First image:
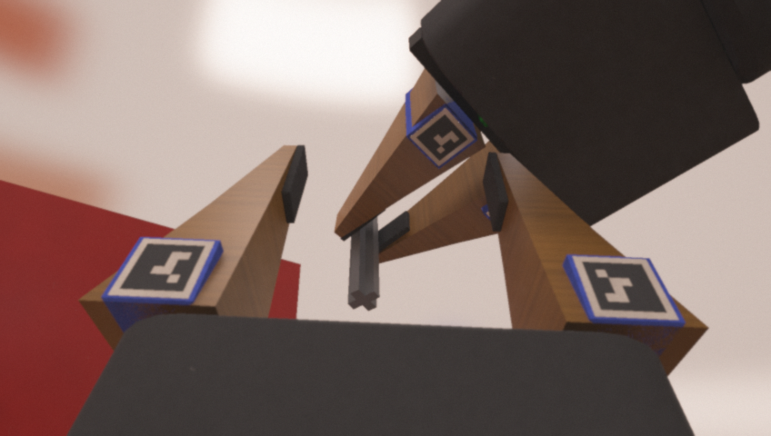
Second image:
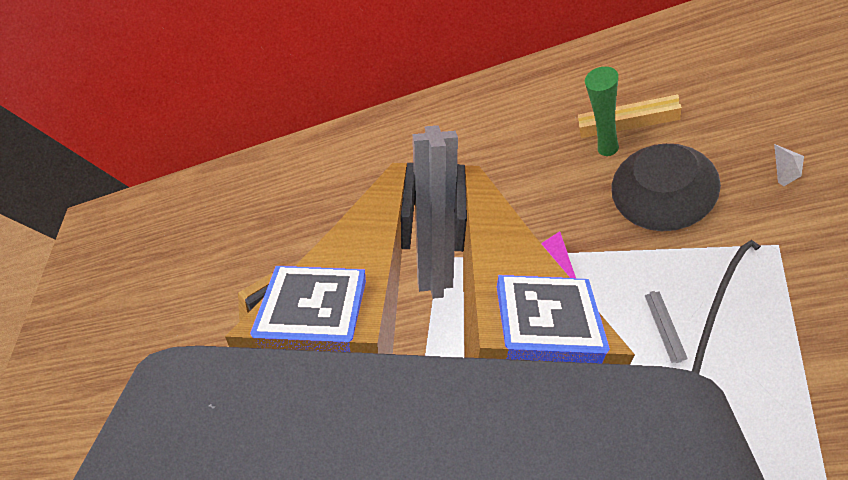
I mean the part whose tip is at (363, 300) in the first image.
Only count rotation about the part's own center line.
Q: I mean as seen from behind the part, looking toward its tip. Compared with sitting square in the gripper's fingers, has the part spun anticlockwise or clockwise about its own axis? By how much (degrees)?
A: Anticlockwise, 11°
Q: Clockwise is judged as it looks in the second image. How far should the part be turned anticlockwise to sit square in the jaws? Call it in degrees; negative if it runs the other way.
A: -11
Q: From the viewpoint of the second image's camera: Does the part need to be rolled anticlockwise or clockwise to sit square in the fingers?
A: Clockwise
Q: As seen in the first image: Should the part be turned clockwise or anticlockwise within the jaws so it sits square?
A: Anticlockwise
